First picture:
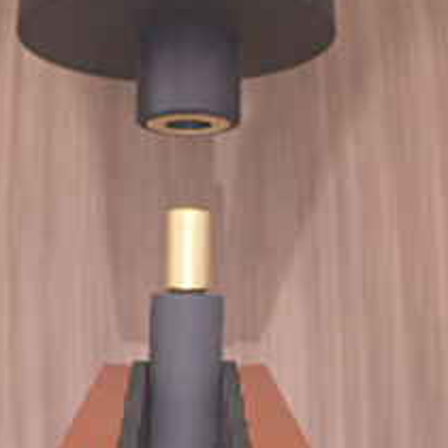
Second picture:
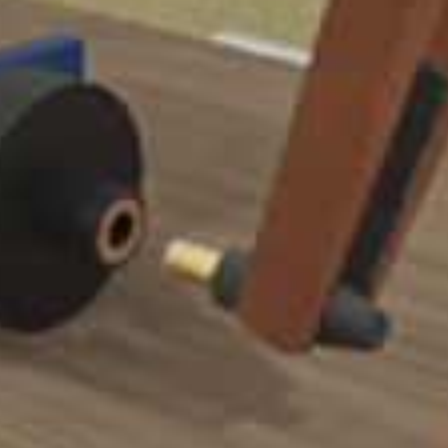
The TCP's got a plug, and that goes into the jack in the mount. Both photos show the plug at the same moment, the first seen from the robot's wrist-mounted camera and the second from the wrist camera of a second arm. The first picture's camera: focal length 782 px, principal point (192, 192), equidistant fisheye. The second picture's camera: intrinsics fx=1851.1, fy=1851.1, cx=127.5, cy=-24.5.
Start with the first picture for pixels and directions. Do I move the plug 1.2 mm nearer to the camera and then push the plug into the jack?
Yes. It's already straight, so go ahead.
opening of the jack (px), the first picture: (188, 124)
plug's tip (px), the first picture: (189, 206)
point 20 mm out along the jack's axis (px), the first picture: (188, 285)
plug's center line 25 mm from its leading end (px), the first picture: (184, 407)
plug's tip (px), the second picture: (171, 256)
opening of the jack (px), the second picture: (120, 230)
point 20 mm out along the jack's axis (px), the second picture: (223, 267)
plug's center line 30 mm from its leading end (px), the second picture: (334, 315)
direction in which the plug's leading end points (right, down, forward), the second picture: [-0.75, -0.19, 0.63]
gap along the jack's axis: 10.1 mm
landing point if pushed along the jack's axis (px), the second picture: (120, 237)
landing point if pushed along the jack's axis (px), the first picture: (189, 127)
